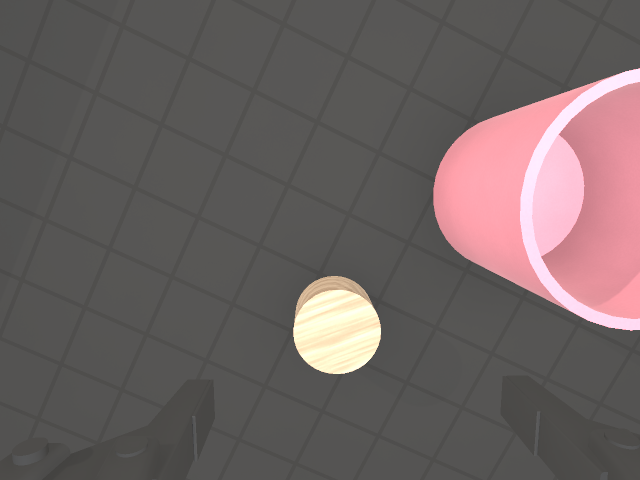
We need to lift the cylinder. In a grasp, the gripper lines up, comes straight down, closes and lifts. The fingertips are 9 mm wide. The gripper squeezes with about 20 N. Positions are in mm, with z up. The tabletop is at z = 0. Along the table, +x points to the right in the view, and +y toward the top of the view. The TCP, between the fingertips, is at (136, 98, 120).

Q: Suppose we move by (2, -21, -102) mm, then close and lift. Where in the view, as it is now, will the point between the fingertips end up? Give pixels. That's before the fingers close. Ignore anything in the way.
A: (337, 327)

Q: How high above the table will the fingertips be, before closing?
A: 18 mm

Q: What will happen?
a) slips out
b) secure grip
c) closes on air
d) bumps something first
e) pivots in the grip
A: b

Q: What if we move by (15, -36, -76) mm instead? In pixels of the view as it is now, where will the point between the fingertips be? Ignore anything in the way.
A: (372, 386)

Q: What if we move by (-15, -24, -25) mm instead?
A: (294, 433)
